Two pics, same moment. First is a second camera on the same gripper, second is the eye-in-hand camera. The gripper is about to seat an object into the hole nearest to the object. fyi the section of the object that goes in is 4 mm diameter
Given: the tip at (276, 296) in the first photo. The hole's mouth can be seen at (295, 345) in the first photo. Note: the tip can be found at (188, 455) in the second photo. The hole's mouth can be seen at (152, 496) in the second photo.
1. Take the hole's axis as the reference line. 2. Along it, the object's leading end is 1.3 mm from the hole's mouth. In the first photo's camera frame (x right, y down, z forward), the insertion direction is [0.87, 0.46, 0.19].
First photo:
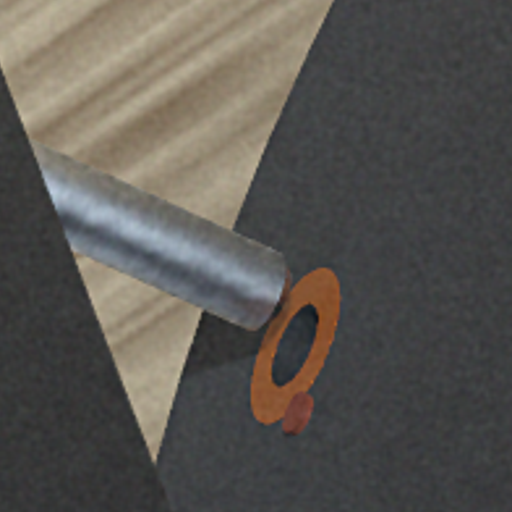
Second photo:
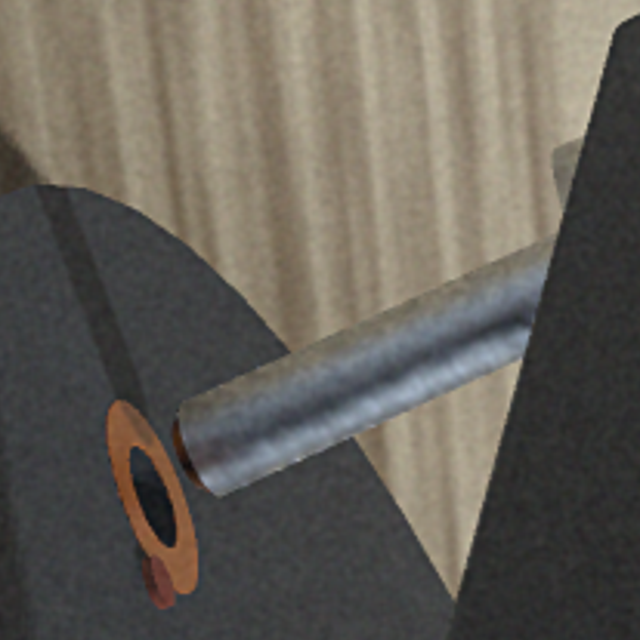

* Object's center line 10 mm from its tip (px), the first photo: (96, 215)
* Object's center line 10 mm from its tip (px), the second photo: (421, 349)
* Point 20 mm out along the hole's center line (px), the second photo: (632, 293)
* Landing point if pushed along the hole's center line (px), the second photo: (158, 468)
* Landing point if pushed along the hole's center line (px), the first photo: (298, 307)
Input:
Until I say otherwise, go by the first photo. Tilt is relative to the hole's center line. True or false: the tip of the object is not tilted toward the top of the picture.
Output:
False
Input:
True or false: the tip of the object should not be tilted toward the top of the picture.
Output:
True
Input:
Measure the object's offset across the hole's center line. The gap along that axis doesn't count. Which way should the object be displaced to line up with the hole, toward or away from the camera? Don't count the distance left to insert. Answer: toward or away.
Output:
toward
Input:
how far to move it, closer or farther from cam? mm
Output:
closer, 1.6 mm
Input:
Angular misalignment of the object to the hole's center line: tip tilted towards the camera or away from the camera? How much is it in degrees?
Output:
Towards, 1°
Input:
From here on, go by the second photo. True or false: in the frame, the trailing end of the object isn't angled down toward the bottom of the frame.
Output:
True
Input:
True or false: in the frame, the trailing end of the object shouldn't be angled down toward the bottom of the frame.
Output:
False
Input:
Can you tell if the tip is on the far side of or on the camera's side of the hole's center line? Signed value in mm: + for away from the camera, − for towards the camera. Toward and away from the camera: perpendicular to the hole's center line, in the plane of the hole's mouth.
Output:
2.1
